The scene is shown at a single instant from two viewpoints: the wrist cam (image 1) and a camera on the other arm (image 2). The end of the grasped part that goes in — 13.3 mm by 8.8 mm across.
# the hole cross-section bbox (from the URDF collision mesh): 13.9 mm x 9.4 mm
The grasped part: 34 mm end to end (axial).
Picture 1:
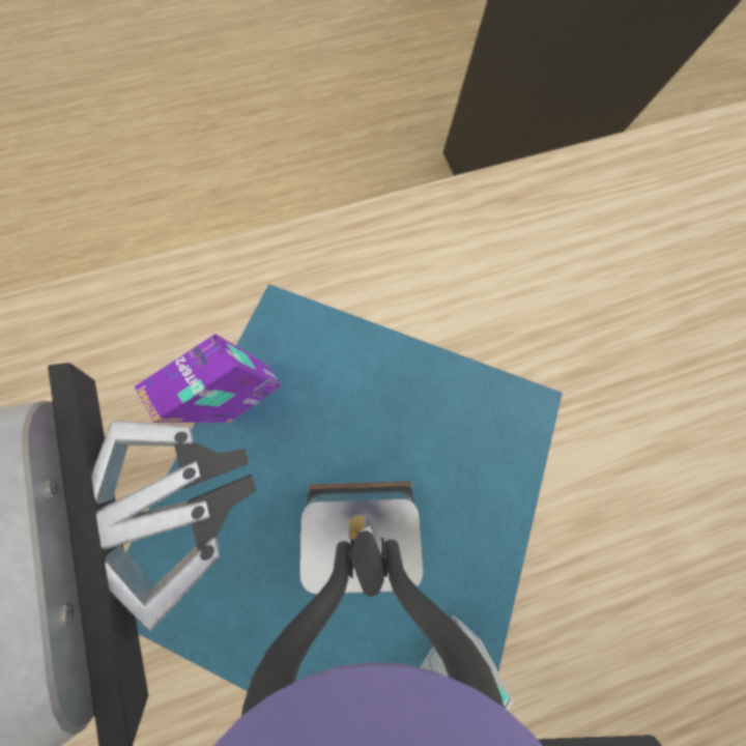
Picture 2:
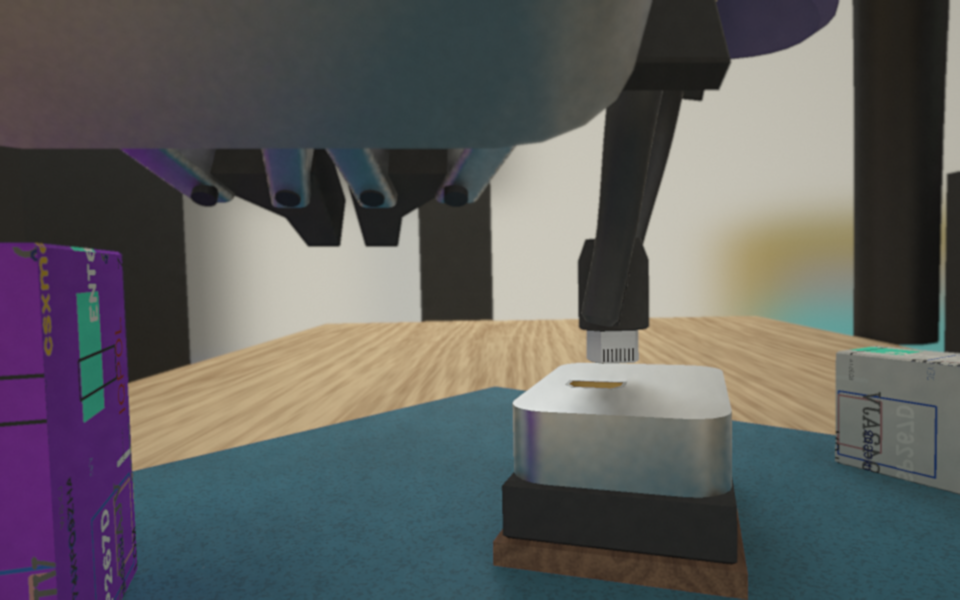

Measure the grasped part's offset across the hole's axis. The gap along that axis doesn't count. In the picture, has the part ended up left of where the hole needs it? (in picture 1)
No
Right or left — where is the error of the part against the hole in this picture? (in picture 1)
Right
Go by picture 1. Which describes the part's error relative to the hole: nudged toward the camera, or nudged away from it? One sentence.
It's nudged away from the camera.
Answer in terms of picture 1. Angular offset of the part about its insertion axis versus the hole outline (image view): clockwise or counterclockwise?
counterclockwise
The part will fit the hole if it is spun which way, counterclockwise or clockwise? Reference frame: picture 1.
clockwise
